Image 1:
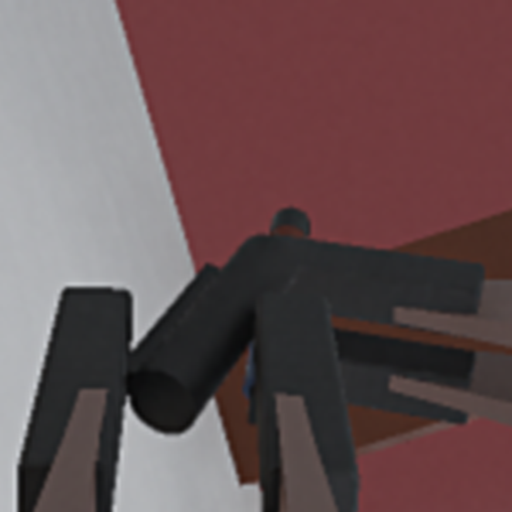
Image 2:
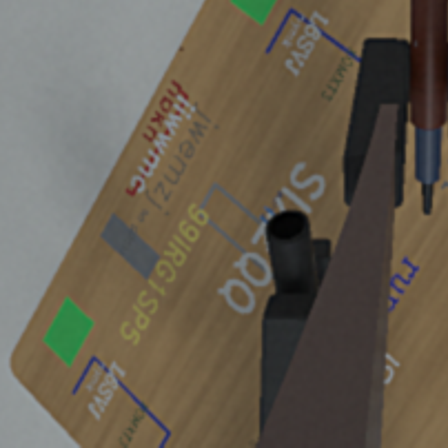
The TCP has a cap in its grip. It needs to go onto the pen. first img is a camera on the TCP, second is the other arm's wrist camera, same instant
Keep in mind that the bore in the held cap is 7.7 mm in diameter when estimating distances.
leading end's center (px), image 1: (268, 261)
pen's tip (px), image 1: (252, 420)
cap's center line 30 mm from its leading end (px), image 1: (185, 370)
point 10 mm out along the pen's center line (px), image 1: (245, 458)
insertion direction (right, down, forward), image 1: [0.15, -0.35, 0.92]
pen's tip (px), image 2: (427, 212)
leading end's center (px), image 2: (287, 225)
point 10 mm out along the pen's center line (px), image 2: (426, 253)
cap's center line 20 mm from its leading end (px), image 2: (297, 288)
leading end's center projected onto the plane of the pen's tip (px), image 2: (287, 216)
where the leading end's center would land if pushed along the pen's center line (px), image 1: (269, 255)
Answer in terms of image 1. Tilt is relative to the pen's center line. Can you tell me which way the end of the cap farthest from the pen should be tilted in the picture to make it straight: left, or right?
Right
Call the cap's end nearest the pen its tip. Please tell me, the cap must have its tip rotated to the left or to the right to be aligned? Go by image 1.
To the left.
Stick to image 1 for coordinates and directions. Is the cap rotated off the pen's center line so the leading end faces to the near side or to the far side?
near side
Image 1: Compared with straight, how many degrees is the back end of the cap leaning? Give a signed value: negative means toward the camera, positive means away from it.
+5°
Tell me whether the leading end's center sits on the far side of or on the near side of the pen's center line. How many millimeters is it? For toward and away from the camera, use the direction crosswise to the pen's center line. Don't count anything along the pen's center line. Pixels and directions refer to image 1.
near side, 30.8 mm
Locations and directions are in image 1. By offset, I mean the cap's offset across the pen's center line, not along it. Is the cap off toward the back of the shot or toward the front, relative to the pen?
Toward the front
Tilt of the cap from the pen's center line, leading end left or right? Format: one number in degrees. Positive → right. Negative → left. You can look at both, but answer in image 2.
-4
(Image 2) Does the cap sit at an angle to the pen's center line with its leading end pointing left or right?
left
